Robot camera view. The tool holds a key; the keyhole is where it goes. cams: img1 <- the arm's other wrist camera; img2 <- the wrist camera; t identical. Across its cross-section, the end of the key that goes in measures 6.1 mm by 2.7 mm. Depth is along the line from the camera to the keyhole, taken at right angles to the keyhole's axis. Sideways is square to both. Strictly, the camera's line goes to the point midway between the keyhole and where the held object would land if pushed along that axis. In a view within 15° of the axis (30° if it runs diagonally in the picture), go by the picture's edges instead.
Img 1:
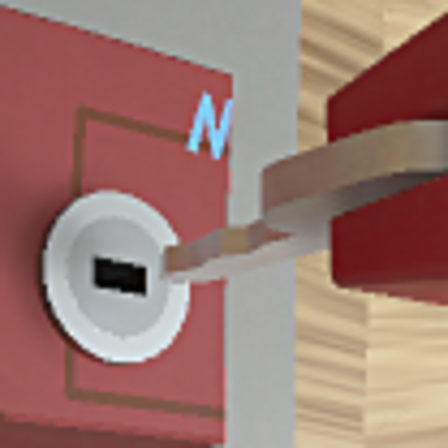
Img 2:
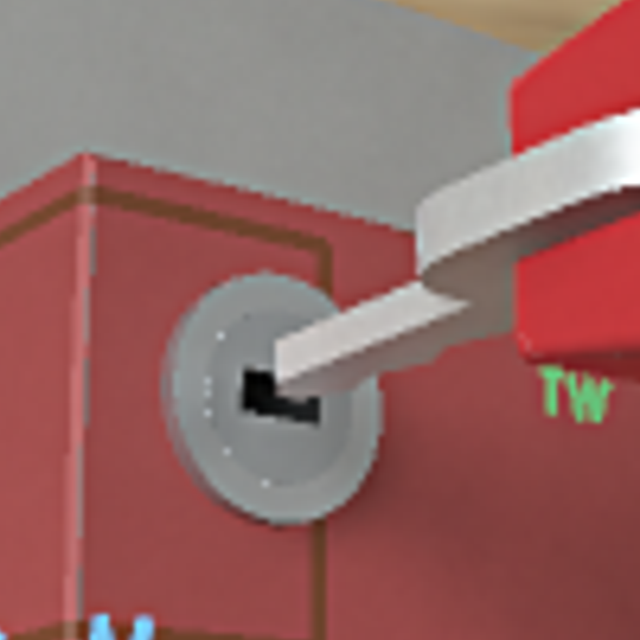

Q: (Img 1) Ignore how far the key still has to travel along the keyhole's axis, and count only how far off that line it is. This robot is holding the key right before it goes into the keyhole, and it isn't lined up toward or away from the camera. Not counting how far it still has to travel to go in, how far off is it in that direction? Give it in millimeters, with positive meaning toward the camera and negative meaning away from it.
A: -2 mm
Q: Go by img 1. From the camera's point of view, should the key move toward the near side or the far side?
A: Toward the near side.
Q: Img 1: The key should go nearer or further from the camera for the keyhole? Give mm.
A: Nearer, 2 mm.
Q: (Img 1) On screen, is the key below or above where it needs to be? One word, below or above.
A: below
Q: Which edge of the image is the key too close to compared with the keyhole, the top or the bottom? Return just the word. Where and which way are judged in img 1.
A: bottom
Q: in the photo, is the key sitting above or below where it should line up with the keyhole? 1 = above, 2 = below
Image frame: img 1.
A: 2
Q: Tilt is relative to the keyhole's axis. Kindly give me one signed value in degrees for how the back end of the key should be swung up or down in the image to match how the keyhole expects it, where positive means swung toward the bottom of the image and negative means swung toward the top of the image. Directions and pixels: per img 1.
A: -2°
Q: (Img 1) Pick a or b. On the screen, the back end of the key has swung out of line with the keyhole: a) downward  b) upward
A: a
